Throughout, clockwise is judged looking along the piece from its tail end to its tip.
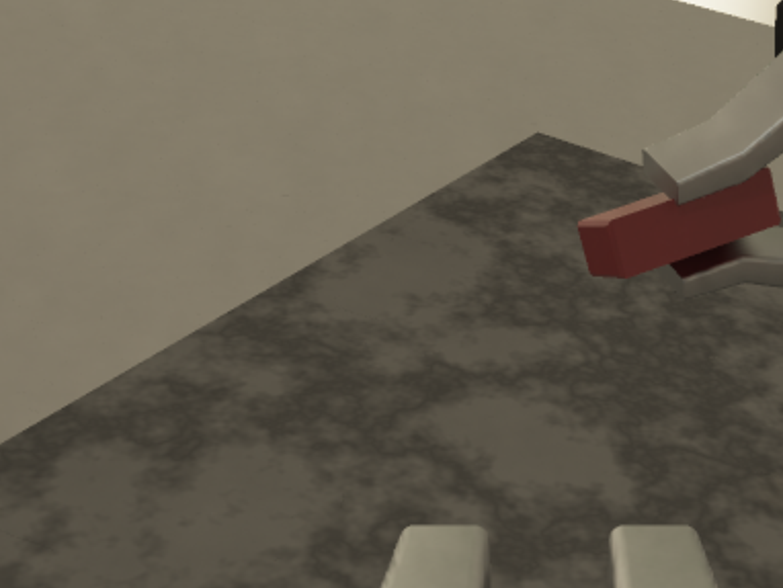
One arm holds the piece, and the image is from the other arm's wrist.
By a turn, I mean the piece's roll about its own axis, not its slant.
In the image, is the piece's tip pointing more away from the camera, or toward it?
Toward
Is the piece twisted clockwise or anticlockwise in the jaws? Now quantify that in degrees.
27° clockwise
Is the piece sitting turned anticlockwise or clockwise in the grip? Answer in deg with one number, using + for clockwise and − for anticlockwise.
27
